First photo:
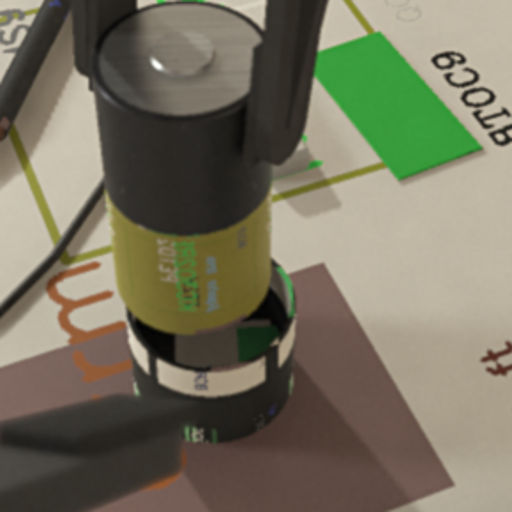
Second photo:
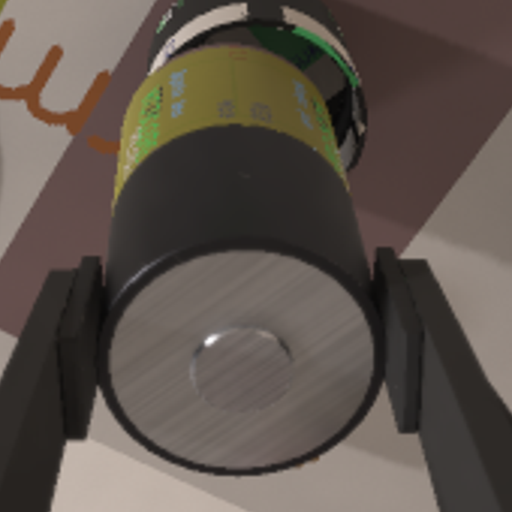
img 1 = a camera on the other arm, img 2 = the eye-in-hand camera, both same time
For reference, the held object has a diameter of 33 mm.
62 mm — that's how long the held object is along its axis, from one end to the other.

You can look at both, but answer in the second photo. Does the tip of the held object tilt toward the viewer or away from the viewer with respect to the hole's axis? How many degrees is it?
0°
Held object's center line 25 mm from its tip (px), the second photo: (232, 216)
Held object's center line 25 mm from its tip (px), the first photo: (189, 193)
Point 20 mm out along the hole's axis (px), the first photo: (208, 241)
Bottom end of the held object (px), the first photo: (193, 272)
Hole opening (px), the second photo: (255, 126)
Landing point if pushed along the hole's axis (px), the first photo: (194, 291)
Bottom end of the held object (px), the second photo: (227, 142)
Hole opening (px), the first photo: (210, 302)
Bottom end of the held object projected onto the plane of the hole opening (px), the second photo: (226, 125)
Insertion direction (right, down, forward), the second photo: [0.03, -0.48, 0.88]
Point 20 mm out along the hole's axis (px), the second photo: (261, 180)
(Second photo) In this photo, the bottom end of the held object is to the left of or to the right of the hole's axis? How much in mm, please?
5 mm left
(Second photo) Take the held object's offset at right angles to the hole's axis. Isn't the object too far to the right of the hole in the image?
No
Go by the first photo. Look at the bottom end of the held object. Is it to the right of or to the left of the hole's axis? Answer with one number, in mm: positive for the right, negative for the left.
-4
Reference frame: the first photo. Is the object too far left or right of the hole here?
left
